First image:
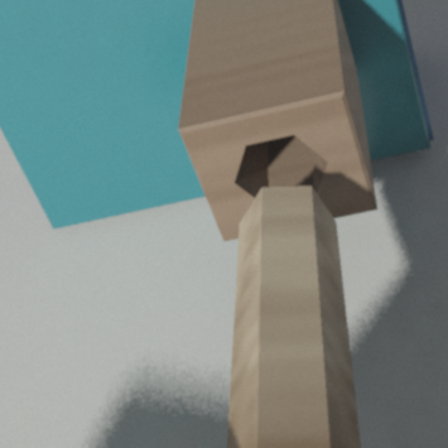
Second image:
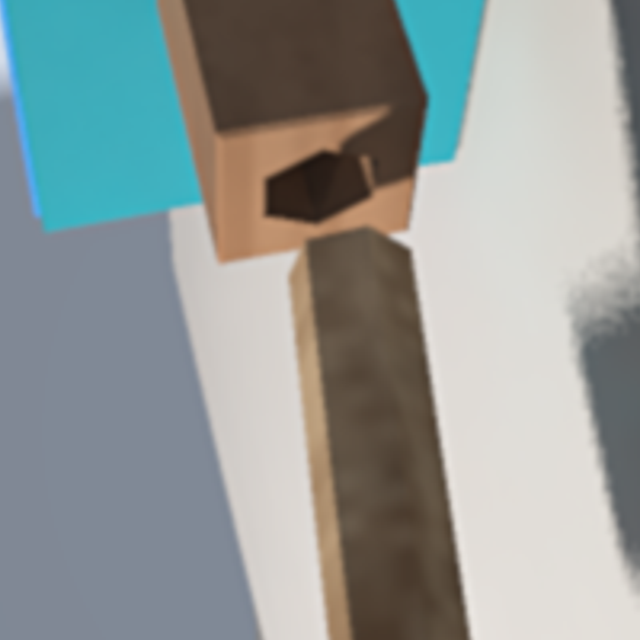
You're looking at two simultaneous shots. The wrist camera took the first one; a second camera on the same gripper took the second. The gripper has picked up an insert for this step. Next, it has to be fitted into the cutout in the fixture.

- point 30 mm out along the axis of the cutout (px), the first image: (286, 411)
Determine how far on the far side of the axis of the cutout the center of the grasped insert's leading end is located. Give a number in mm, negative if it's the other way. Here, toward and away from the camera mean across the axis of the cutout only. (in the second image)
0
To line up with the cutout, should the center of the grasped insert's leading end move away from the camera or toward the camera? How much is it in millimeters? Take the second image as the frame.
0 mm
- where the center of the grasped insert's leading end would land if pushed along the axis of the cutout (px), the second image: (326, 183)
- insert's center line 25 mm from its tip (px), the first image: (292, 409)
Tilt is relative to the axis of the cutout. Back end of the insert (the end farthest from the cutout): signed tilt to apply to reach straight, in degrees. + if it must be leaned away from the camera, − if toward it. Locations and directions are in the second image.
3°
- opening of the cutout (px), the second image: (319, 188)
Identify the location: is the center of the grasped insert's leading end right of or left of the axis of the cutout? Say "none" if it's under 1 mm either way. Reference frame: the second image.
none
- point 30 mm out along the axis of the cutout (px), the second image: (419, 537)
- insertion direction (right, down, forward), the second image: [-0.26, -0.87, 0.42]
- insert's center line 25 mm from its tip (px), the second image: (389, 567)
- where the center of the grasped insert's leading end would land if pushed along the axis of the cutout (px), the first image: (286, 175)
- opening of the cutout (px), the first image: (280, 172)
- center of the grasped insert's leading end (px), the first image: (287, 222)
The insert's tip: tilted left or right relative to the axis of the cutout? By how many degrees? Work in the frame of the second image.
right, 7 deg
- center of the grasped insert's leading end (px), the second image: (349, 262)
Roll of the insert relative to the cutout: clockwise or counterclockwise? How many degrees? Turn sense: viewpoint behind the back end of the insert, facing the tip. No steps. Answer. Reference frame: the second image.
clockwise, 14 deg
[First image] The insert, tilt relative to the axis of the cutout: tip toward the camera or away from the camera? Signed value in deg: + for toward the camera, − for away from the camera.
-8
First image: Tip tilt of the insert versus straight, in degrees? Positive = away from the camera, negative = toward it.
+8°
